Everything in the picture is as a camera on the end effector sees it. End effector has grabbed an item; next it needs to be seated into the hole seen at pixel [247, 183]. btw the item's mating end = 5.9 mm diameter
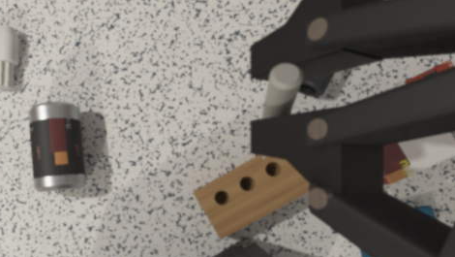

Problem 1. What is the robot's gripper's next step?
Swing the item's rear end 6° right and 15° down in the image, pivoting on its tip. Shift the item 1.5 mm left and 10.0 mm down in the image. Then guide it straight in.
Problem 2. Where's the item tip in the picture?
(264, 158)
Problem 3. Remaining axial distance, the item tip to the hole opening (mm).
Unclear from nearly end-on: probably 19 to 37 mm. A look from the side would help.
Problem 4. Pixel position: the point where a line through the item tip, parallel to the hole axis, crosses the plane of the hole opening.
(250, 163)
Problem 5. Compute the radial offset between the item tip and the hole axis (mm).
10.1 mm
